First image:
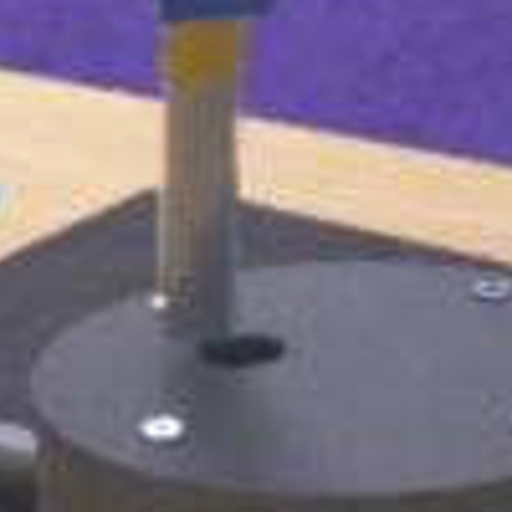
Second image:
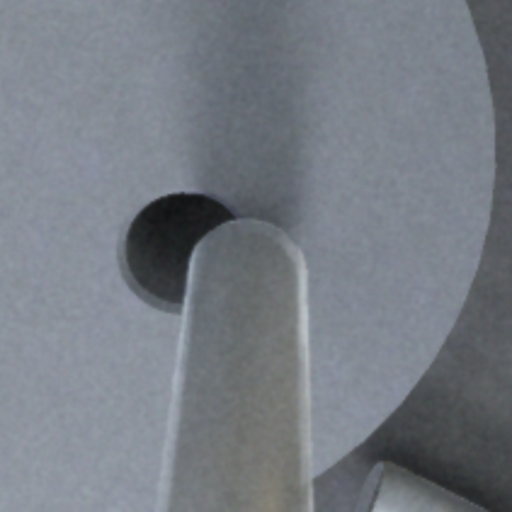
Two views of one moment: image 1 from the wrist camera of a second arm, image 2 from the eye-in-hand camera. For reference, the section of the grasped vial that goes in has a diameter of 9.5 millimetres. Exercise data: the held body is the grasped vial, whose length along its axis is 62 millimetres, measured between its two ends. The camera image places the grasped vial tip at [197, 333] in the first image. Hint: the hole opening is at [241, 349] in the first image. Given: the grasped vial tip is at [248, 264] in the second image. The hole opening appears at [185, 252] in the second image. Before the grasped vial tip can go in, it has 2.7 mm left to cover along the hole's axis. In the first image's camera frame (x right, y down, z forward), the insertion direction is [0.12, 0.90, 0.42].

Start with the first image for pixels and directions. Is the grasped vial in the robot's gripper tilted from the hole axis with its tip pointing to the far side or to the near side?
Near side
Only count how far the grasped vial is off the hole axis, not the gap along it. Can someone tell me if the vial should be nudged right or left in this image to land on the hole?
It should be nudged right.
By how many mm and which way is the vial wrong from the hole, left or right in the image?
5.2 mm left
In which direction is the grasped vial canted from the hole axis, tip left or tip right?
Left
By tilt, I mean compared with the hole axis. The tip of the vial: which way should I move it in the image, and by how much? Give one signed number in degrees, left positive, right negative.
-2°
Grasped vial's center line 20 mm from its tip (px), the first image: [200, 167]
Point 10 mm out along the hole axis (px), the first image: [240, 271]
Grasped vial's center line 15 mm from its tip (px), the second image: [241, 391]
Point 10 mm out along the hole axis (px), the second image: [181, 313]
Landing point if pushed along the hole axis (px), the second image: [247, 249]
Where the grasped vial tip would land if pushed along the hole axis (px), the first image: [198, 353]
